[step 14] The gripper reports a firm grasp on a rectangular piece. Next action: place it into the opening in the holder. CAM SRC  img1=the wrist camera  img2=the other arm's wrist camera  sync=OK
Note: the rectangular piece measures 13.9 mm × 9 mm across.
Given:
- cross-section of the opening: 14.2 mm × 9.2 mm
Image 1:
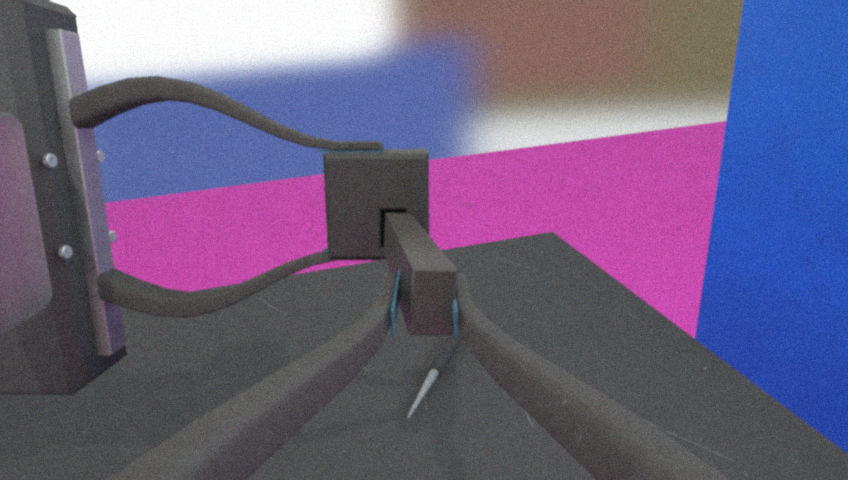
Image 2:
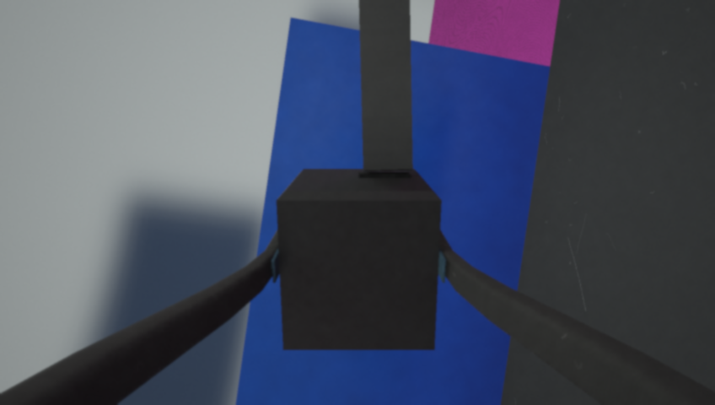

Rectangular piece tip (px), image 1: (397, 232)
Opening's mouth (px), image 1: (393, 229)
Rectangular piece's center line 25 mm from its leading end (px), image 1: (405, 247)
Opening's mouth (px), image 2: (384, 174)
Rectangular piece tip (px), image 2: (387, 170)
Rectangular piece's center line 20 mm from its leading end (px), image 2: (386, 100)
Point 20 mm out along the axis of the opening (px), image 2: (385, 103)
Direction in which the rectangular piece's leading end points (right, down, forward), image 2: [0.03, 1.00, 0.07]
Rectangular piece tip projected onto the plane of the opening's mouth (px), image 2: (387, 174)
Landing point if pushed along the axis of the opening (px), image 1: (397, 232)

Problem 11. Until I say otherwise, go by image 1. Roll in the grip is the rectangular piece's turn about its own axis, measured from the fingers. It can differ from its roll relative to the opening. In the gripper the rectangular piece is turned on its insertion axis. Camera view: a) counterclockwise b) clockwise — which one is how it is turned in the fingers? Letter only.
b

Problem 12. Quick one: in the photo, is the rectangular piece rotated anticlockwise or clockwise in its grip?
It's rotated clockwise in its grip.

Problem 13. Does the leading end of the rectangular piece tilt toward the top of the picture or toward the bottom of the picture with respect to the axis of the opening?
Down

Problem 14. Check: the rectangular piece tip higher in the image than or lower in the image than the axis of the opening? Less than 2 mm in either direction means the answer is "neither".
neither

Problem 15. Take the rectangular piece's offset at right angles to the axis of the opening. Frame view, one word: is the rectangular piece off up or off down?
down

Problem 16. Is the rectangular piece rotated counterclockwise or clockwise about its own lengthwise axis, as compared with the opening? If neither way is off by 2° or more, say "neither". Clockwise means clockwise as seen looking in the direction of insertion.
Clockwise

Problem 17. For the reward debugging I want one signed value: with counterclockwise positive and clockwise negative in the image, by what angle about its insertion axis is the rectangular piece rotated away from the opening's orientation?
-3.9°
